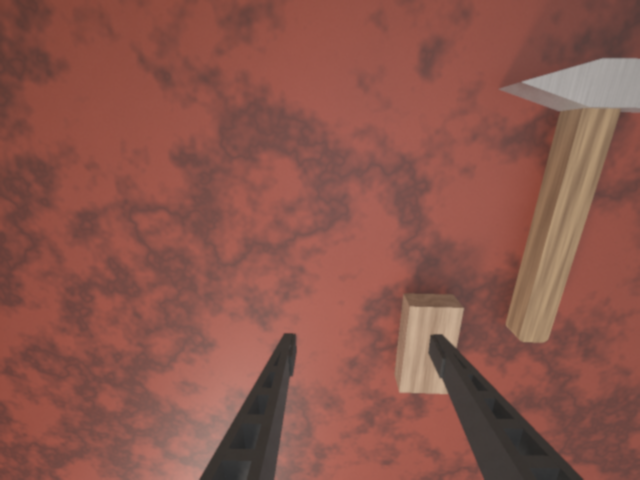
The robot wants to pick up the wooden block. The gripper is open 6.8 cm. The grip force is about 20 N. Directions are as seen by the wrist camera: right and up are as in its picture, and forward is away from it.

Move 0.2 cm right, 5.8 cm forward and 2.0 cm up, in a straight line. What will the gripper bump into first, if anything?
Nothing

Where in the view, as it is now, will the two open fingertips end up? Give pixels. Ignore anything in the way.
(306, 286) and (401, 287)

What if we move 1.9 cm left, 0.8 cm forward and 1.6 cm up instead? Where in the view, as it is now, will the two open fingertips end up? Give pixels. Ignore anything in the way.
(263, 307) and (388, 307)

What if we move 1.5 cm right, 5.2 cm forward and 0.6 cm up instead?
(323, 308) and (422, 308)

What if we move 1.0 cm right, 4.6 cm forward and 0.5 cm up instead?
(317, 312) and (419, 312)

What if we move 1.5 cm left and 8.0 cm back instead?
(211, 452) and (488, 458)

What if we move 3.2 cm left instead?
(234, 342) and (366, 343)

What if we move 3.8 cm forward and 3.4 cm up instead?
(301, 269) and (406, 269)

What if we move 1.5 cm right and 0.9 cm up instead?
(325, 324) and (457, 325)
